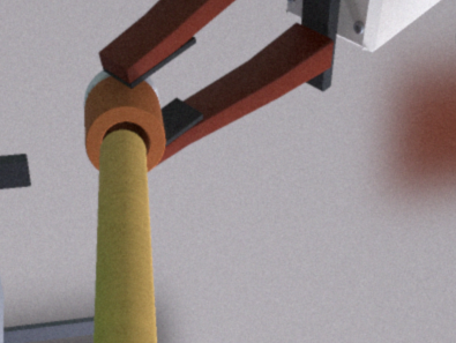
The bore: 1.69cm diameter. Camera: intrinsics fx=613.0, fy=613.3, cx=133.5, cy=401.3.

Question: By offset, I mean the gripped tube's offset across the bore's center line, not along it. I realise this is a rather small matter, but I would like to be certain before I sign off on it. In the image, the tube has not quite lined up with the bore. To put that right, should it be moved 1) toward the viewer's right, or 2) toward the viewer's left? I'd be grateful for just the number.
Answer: 1
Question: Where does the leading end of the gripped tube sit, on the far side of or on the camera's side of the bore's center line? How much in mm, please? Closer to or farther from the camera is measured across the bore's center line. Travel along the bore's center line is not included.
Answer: 2.6 mm to the camera's side
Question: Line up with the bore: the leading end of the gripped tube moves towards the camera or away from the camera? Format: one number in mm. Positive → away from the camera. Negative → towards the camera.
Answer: 2.6
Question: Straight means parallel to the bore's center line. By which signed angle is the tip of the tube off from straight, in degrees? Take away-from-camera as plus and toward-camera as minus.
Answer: +3.3°
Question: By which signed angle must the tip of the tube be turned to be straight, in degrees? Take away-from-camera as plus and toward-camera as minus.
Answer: -3.3°
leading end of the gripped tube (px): x=122, y=152
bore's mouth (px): x=125, y=144
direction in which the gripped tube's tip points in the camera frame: [-0.02, -0.78, 0.63]
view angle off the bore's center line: 31.6°
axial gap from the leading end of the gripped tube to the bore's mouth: 8.6 mm
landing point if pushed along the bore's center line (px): x=121, y=138
